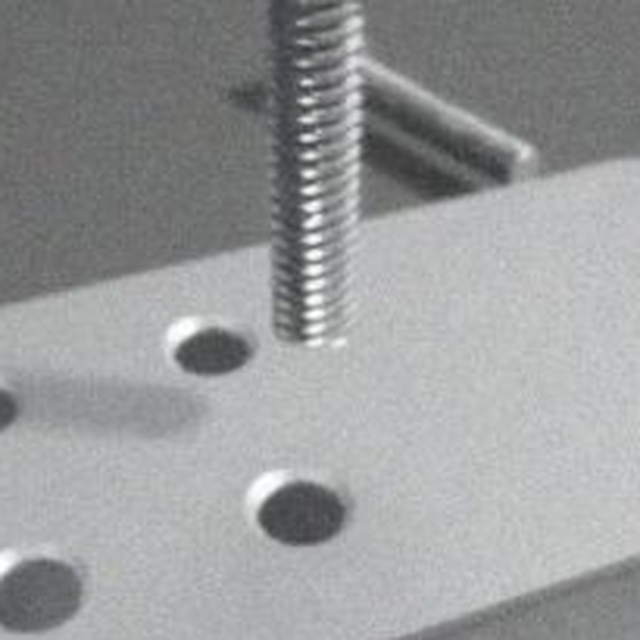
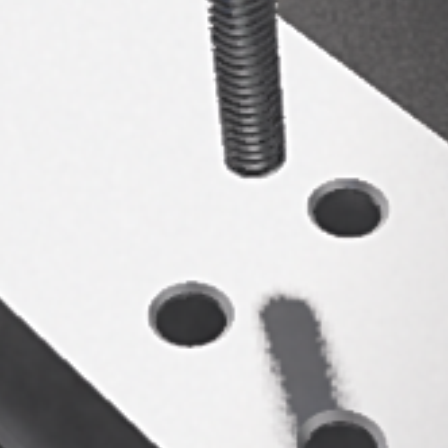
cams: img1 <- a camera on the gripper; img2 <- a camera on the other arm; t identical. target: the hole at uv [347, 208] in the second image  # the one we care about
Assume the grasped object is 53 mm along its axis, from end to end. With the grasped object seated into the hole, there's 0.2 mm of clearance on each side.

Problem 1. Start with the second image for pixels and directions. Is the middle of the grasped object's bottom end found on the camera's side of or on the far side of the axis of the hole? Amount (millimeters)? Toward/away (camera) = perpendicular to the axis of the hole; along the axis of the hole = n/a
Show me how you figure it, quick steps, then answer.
The second image: tip at (254, 157), hole at (347, 208)
The first image: tip at (313, 329), hole at (300, 506)
Let g be the gap along the axis, d the offset away from the second image's camera, and s the offset to the right in the second image
s ≈ -11.4 mm
In the second image it looks 5.4 mm out along the axis: 0.68 g + 0.73 d + 0.02 s = 5.4
In the first image it looks 16.6 mm out along the axis: 0.67 g - 0.28 d - 0.68 s = 16.6
Solving: g = 11.8 mm, d = -3.3 mm
=> camera's side, 3.3 mm

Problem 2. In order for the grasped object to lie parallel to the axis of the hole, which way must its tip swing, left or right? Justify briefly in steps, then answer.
Tip at (254, 157)
20 mm back along its center line: (244, 36)
If it were straight, that would be at (256, 33)
The difference has a component of 11.7 px left
At about 8.93 px/mm, that's 11.7 / 8.93 = 1.3 mm
Its top leans asin(1.3 / 20) = 4° that way, so its tip points right
=> left
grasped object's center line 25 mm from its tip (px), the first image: (313, 72)
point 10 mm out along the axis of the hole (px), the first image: (299, 430)
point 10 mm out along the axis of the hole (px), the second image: (350, 151)
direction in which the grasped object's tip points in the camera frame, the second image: [0.06, 0.71, 0.71]
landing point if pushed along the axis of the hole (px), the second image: (254, 224)
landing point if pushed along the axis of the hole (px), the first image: (312, 420)
